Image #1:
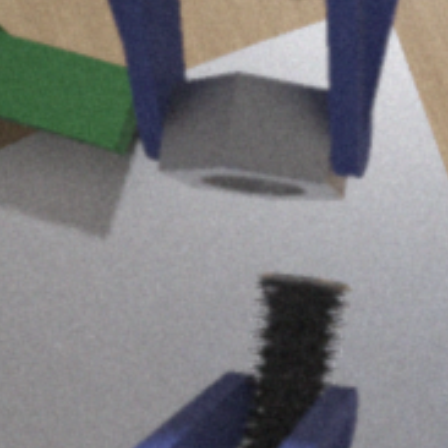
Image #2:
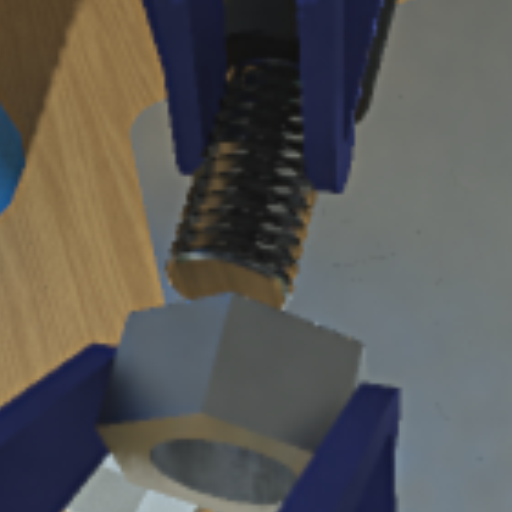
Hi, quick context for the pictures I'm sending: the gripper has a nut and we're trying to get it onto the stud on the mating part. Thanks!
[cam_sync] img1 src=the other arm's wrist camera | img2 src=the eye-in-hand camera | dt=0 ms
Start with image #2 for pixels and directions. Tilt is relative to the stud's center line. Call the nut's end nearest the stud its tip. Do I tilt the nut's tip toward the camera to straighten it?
Yes.
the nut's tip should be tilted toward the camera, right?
yes
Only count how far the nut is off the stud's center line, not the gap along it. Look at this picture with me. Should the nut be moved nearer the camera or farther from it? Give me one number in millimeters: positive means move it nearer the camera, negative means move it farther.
-11 mm
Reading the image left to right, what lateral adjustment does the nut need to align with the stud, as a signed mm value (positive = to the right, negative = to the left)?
-5 mm
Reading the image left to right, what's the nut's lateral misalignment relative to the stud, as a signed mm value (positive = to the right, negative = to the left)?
+5 mm
